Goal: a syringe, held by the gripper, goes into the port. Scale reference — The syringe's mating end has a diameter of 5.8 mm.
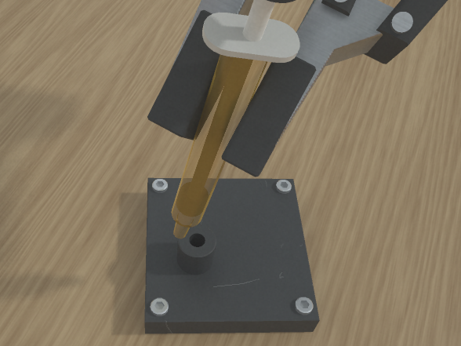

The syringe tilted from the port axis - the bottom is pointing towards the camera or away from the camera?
Away
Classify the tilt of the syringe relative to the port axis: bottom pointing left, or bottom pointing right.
Left
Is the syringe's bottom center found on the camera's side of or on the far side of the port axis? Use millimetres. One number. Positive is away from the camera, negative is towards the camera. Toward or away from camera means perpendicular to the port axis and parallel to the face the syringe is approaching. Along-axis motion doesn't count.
-4.2
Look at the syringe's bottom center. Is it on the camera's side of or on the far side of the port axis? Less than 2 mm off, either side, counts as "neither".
Camera's side
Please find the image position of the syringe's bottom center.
[179, 233]
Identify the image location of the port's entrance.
[197, 240]
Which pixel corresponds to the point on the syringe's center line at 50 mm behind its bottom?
[209, 151]
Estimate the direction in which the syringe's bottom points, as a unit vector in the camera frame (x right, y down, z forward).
[-0.19, 0.50, 0.84]
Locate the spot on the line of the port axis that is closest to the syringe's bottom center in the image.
[198, 224]
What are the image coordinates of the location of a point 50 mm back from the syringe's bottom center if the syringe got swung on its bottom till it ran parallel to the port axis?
[185, 136]
